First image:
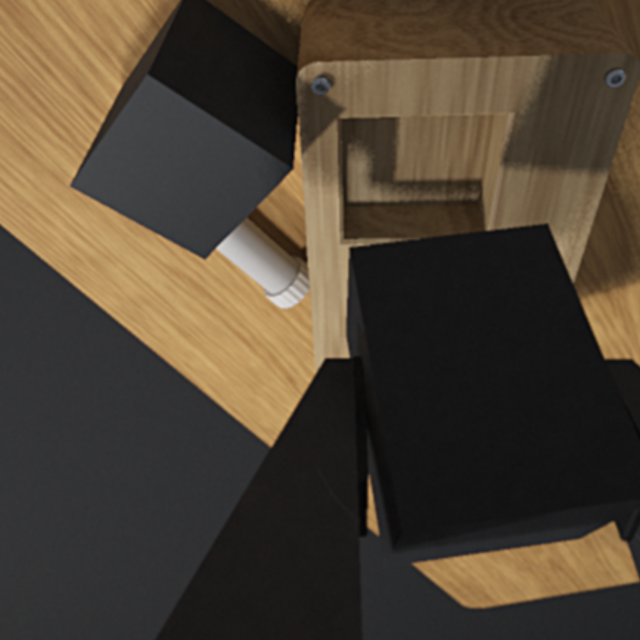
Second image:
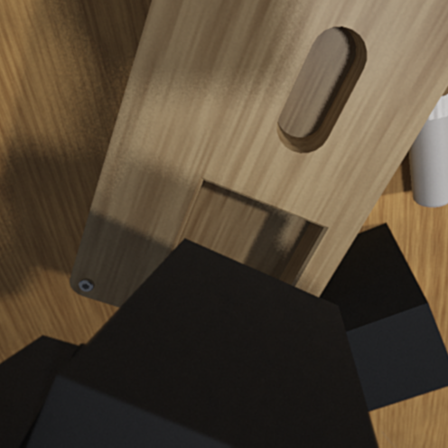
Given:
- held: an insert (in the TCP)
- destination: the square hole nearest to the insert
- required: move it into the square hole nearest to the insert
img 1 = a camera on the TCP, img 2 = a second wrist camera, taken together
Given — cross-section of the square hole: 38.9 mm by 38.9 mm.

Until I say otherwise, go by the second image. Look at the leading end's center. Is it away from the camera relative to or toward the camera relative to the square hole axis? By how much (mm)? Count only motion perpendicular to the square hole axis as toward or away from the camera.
0 mm

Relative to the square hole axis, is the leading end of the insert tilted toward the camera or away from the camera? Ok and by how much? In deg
Away, 16°

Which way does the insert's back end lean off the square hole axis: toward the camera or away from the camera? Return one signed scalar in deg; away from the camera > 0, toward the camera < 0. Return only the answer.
-16

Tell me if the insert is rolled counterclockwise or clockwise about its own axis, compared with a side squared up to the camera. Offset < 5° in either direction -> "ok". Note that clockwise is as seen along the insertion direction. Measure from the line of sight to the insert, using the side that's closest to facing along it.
Clockwise

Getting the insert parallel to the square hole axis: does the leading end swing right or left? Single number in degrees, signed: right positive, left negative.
-4

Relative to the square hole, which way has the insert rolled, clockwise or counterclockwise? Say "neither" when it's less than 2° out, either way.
neither
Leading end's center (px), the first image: (435, 284)
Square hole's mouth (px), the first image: (419, 184)
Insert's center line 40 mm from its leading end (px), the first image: (491, 487)
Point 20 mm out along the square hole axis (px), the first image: (428, 238)
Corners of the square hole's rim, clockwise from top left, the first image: (341, 120), (509, 116), (487, 239), (343, 241)
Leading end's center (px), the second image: (228, 344)
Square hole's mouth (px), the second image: (240, 256)
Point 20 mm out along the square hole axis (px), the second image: (234, 301)
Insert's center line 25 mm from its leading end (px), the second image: (205, 428)
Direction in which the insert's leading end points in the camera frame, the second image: [0.00, -0.13, 0.99]
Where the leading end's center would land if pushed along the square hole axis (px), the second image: (241, 256)
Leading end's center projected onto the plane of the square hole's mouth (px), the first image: (419, 184)
